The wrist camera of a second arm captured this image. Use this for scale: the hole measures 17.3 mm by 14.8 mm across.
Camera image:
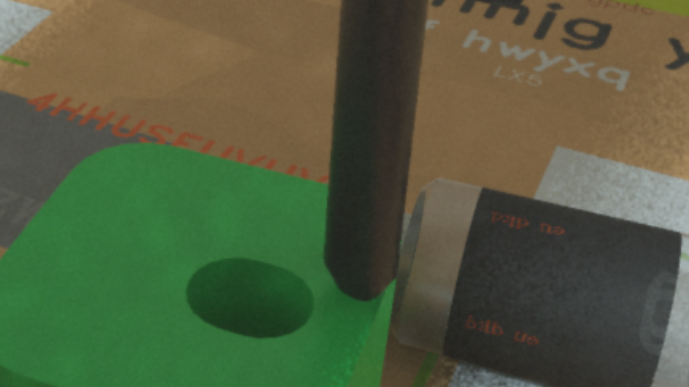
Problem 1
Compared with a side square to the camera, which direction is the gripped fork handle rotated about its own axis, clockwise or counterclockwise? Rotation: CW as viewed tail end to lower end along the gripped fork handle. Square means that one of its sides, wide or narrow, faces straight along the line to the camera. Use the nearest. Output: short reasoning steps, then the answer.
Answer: Across its lower end, its midline runs from (340, 276) to (376, 297)
Square to the camera, that would run from (335, 284) to (380, 289)
So it's rolled about 34° clockwise
Answer: Clockwise
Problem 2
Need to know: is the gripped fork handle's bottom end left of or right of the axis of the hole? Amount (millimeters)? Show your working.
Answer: Lower end at (358, 287), hole at (249, 296)
Gap along the axis ≈ 0.2 mm
Pushed straight in, it lands at (357, 288)
Its miss has a component of 107.1 px right
Scale that way ≈ 7.54 px/mm
Offset = 107.1 / 7.54 = 14.2 mm
Answer: Right, 14.2 mm
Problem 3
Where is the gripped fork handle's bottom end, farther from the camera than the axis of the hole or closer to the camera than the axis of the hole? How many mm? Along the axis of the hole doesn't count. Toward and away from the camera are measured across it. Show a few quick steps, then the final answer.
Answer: Lower end at (358, 287), hole at (249, 296)
Gap along the axis ≈ 0.2 mm
Pushed straight in, it lands at (357, 288)
Its miss has a component of 20.9 px farther from the camera
Scale that way ≈ 5.0 px/mm
Offset = 20.9 / 5.0 = 4.2 mm
Answer: Farther, 4.2 mm
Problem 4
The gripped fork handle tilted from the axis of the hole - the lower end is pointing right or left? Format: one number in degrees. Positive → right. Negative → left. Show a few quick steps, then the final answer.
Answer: Lower end at (358, 287)
30 mm back along its center line: (374, 101)
If it were straight, that would be at (382, 102)
The difference has a component of 7.1 px left
At about 8.47 px/mm, that's 7.1 / 8.47 = 0.8 mm
Its tail end leans asin(0.8 / 30) = 2° that way, so its lower end points right
Answer: 2
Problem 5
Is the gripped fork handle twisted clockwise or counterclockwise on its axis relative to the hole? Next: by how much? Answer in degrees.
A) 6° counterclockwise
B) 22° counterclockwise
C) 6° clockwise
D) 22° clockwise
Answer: D
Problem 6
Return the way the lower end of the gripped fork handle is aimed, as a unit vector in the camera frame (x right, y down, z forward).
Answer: [0.06, 0.83, 0.56]
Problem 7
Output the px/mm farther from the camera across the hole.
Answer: 5.1
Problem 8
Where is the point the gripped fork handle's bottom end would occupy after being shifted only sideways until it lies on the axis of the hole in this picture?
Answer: (249, 295)
